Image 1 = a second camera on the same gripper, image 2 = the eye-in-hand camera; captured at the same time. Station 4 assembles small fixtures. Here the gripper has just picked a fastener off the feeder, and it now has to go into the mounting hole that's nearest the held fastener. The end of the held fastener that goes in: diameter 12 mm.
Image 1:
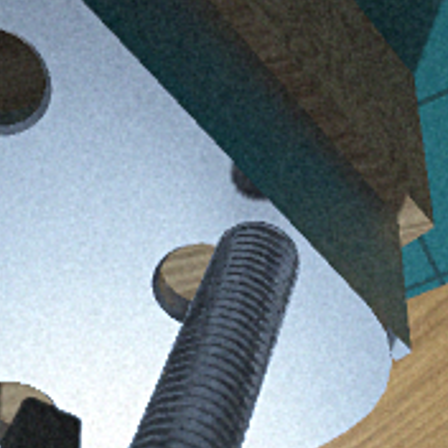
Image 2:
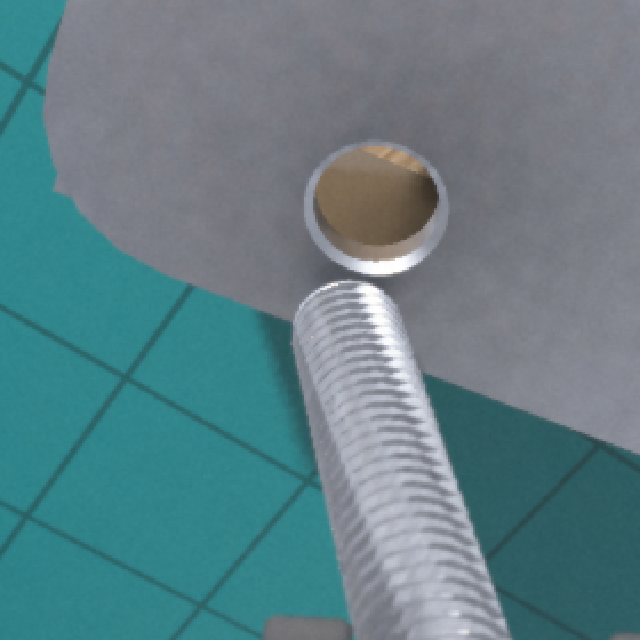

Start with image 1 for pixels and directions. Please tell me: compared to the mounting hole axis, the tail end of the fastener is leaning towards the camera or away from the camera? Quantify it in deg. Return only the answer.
towards, 5°

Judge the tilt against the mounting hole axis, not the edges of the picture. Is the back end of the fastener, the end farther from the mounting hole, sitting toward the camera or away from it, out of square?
Toward the camera

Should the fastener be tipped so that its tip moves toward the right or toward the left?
Its tip should move toward the left.

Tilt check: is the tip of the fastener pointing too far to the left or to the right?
right

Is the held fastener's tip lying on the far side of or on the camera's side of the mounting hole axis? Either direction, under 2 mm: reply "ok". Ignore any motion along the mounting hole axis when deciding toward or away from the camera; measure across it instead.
camera's side

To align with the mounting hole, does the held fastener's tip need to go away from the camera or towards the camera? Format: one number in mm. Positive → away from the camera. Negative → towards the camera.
9.2
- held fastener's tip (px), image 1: (258, 258)
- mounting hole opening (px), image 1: (204, 286)
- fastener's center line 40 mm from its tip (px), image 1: (191, 434)
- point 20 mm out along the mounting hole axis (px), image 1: (195, 376)
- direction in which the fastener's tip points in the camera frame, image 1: [0.21, -0.63, 0.75]
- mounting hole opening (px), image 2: (376, 209)
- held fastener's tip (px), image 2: (345, 326)
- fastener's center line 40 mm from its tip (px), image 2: (413, 572)
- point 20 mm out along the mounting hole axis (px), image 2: (370, 302)
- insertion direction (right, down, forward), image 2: [0.00, -0.56, 0.83]
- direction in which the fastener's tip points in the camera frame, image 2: [-0.18, -0.57, 0.80]
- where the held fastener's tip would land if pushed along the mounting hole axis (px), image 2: (347, 303)
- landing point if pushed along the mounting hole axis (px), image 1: (259, 236)
